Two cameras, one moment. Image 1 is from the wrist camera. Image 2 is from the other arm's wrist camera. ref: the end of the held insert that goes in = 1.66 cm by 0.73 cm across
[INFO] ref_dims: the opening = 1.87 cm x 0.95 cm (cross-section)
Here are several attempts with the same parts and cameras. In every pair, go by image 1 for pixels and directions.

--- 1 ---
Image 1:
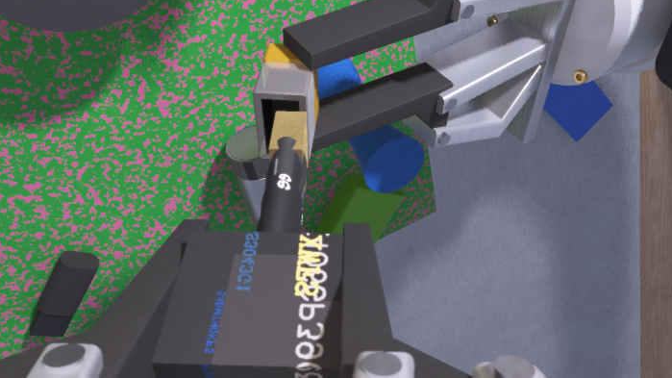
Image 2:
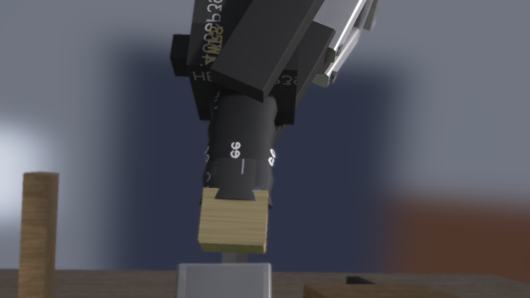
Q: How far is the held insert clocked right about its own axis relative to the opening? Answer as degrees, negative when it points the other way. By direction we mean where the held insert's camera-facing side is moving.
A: 0.0

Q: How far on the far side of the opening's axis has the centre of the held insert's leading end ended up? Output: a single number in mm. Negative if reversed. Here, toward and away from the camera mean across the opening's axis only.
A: -2.4

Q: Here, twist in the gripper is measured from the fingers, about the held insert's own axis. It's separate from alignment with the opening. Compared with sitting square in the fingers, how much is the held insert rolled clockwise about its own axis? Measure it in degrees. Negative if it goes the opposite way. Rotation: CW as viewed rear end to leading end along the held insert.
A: 0.0
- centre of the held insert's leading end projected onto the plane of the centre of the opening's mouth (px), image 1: (295, 124)

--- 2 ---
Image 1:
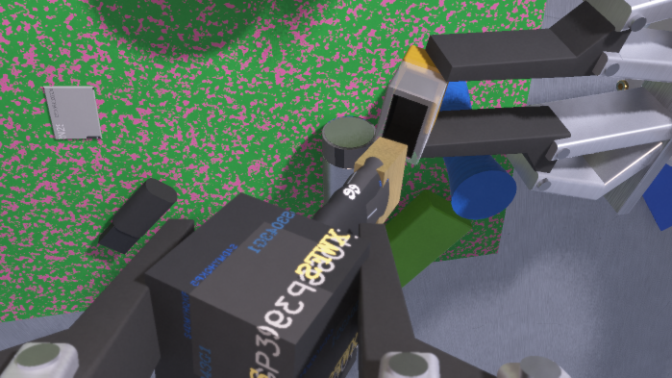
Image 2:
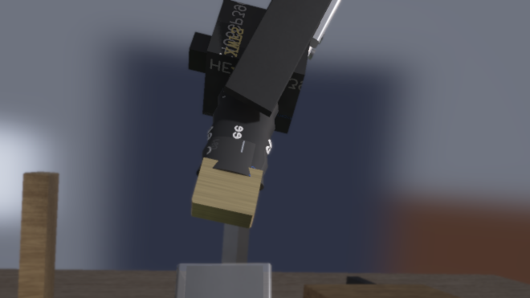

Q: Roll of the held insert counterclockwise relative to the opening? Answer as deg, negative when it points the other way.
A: 9.2

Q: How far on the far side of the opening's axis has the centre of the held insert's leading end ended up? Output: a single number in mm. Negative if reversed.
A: 1.4

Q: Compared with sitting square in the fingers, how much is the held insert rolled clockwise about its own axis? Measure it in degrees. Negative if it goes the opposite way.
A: 4.1
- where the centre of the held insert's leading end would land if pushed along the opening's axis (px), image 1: (406, 133)

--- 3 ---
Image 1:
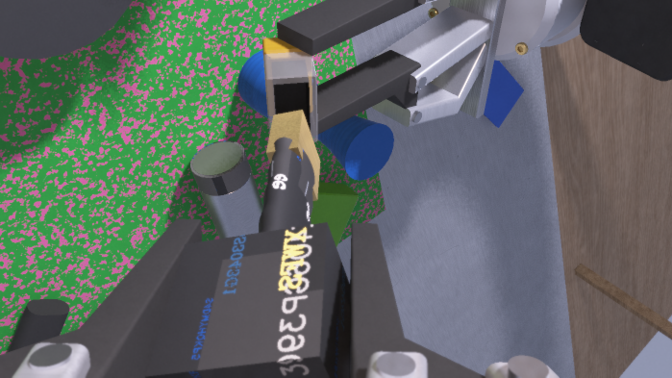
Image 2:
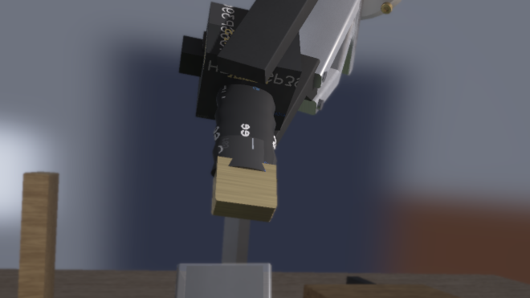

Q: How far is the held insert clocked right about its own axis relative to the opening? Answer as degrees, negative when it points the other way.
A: -14.2

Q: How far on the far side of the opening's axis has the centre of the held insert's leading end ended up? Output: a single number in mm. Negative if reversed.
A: -4.1

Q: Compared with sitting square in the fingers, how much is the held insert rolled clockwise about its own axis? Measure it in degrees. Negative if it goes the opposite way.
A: -14.2
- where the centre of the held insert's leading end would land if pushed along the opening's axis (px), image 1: (292, 99)

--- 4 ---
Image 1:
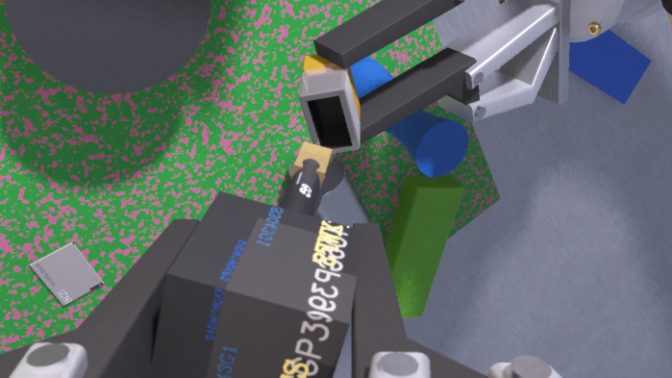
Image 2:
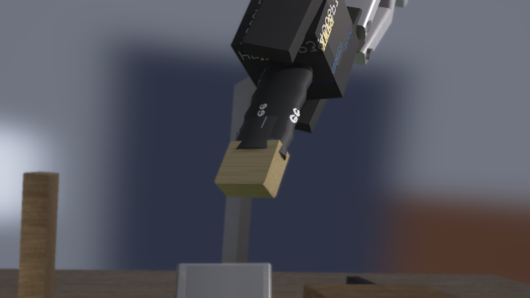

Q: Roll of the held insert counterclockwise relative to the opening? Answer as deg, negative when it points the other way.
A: -25.5

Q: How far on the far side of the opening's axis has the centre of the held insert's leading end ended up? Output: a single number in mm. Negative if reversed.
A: -2.8

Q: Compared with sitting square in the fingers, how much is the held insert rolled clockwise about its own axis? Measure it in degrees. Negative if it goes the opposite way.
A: 13.2
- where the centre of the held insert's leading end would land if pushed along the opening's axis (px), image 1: (316, 115)

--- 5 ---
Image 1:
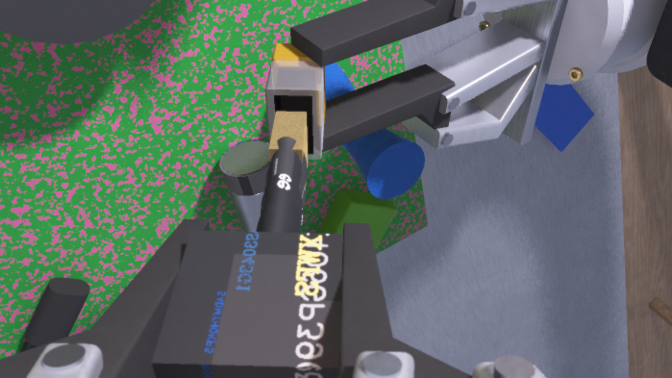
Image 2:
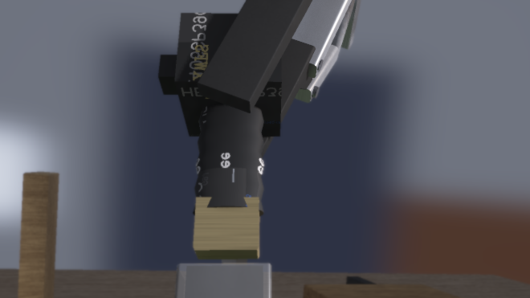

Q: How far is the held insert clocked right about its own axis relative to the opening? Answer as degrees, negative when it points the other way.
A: 0.0

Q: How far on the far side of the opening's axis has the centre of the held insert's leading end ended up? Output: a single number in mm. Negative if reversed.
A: 0.0

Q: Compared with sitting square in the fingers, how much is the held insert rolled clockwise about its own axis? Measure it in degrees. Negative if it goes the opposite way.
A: 0.0
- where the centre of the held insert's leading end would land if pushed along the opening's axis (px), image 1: (294, 125)
